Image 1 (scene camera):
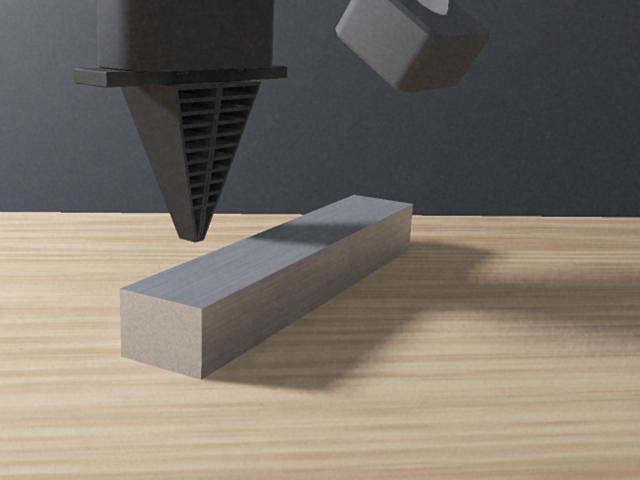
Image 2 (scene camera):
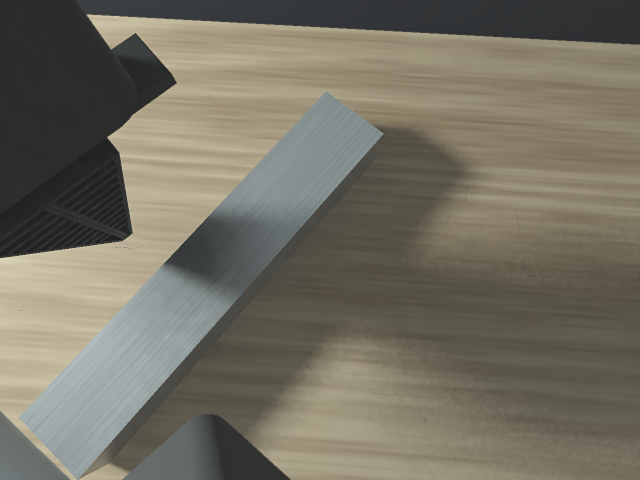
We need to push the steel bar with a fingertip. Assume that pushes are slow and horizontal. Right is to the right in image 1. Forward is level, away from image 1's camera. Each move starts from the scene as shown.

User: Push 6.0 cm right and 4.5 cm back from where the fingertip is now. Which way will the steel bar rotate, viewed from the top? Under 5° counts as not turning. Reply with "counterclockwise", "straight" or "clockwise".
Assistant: counterclockwise

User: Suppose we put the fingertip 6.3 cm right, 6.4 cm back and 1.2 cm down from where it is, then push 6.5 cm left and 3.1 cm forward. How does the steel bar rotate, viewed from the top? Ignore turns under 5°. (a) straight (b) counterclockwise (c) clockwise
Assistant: c

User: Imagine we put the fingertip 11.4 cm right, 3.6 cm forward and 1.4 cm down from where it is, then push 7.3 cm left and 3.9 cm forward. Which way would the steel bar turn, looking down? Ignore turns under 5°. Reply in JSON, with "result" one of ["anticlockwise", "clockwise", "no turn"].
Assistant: {"result": "anticlockwise"}
